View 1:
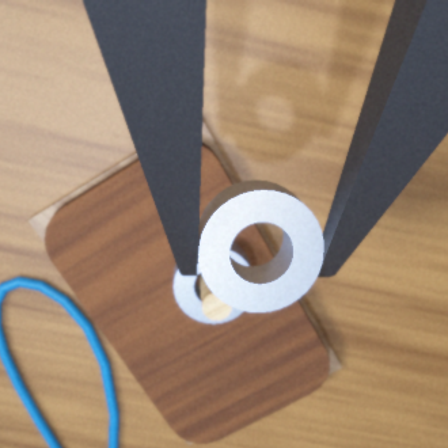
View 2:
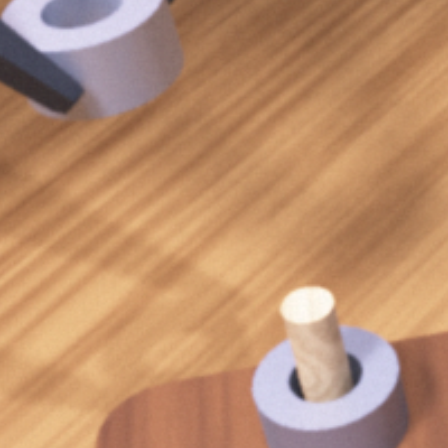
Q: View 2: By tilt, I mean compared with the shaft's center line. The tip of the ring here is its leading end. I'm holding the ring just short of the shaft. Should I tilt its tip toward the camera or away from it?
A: Away from the camera.

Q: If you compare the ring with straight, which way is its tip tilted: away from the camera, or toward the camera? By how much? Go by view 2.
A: Toward the camera, 2 degrees

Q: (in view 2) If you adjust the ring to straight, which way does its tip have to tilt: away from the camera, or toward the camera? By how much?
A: Away from the camera, 2 degrees

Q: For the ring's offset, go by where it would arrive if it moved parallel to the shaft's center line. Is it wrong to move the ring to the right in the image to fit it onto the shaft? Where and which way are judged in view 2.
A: No

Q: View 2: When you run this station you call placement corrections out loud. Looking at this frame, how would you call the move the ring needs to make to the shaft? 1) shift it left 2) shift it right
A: 2

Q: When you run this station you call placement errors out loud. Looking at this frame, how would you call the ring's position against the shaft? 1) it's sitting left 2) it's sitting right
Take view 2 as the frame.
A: 1

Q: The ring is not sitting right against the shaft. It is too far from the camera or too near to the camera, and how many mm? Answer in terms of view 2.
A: Too far from the camera, by 23.9 mm.

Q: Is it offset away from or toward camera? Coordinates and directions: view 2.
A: Away
